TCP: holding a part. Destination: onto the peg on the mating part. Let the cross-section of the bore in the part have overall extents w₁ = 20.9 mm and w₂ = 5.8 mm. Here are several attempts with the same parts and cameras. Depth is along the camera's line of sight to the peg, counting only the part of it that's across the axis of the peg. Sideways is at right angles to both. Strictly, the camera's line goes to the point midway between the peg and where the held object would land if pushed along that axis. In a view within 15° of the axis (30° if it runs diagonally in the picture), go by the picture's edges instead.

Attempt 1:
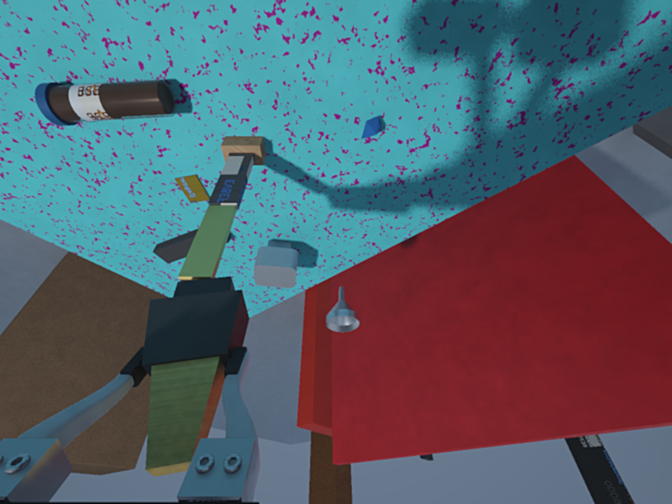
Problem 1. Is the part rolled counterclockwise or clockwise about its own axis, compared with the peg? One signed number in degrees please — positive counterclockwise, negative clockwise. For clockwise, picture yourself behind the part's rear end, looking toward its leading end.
-1
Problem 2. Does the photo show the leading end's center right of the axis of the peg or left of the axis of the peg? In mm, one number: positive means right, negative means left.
7.4

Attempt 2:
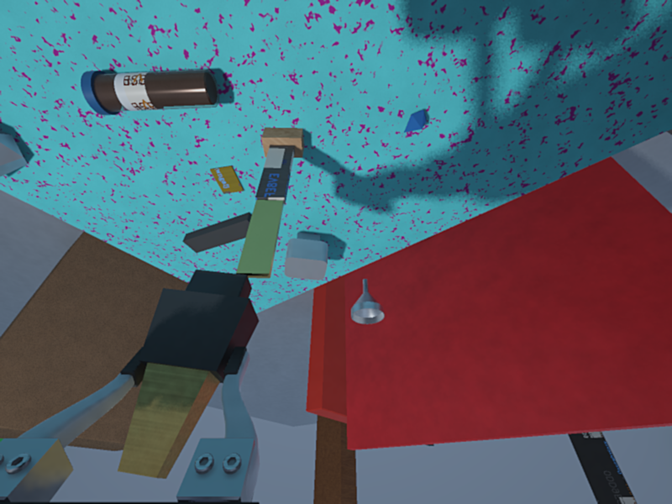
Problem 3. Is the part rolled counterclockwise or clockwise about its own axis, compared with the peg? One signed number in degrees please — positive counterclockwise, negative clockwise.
0
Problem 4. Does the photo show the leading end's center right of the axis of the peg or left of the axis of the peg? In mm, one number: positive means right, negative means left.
-14.9

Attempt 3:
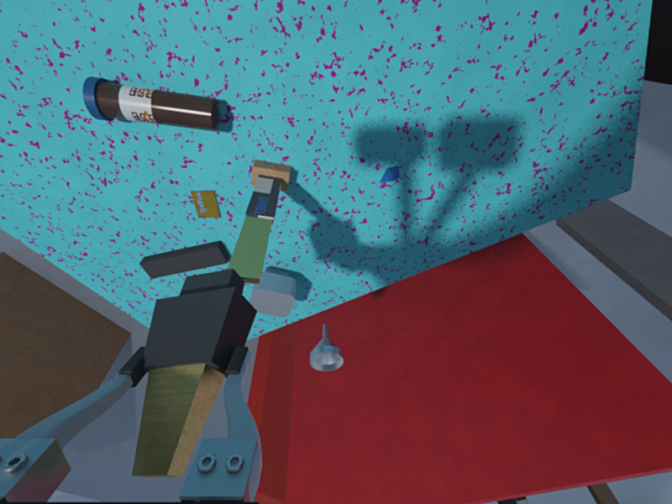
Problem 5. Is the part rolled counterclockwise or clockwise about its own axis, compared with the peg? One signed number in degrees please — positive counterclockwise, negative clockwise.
26
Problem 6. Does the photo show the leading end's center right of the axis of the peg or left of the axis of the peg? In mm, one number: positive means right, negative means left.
-13.9
